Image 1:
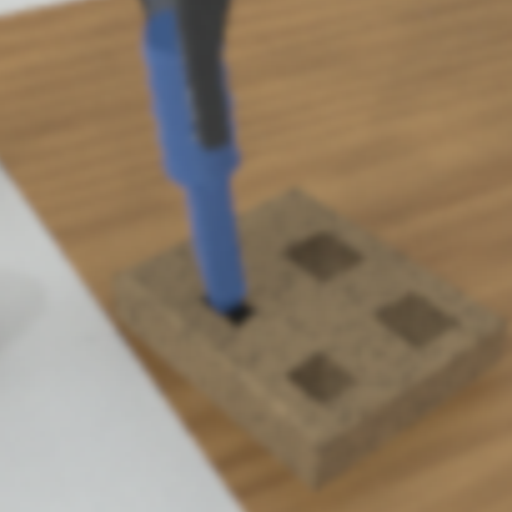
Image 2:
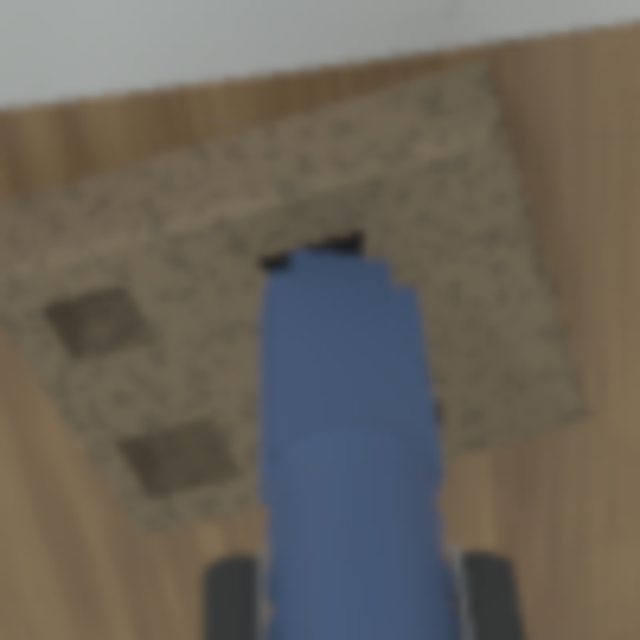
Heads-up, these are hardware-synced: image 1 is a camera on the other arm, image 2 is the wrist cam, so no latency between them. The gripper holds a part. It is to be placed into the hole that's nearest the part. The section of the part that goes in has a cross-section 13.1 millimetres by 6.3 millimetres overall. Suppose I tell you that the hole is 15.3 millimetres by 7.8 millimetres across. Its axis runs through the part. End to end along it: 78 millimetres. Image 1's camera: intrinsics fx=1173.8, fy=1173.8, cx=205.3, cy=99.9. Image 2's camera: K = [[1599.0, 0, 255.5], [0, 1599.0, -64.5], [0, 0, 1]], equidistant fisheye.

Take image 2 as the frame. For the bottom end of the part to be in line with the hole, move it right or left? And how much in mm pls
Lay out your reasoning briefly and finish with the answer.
Tip at [335, 273], hole at [318, 265]
Gap along the axis ≈ 2.5 mm
Pushed straight in, it lands at [334, 260]
Its miss has a component of 16.8 px right
Scale that way ≈ 7.4 px/mm
Offset = 16.8 / 7.4 = 2.3 mm
So: 2.3 mm left

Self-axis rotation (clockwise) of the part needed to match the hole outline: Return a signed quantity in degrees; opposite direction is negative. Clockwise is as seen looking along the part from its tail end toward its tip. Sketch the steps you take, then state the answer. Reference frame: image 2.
Across its tip, its midline runs from [291, 267] to [379, 278]
Matched to the hole, that would run from [293, 285] to [378, 260]
So it's rolled about 28° clockwise
So: -28

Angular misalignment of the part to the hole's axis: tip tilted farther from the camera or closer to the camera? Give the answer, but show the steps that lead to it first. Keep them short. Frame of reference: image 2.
If it were straight, the part would be seen about 44° from end-on
It's seen about 35° from end-on
Its tail end leans 44 - 35 = 9° closer to the camera, so its tip points farther from the camera
So: Farther

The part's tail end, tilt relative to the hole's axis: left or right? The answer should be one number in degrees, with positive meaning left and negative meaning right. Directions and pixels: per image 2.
2
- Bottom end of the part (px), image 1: [223, 293]
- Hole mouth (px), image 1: [230, 306]
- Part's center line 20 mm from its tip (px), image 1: [214, 234]
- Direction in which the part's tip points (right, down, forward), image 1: [0.12, 0.80, 0.59]
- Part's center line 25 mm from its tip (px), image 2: [344, 389]
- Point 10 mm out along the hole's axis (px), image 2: [324, 318]
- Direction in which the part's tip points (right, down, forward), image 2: [0.00, -0.38, 0.92]
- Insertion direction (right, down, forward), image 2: [-0.05, -0.53, 0.85]
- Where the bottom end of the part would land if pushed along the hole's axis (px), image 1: [223, 301]

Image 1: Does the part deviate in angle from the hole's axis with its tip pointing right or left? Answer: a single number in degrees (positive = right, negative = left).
8

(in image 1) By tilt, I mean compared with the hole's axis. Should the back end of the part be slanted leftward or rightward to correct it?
It should be slanted rightward.
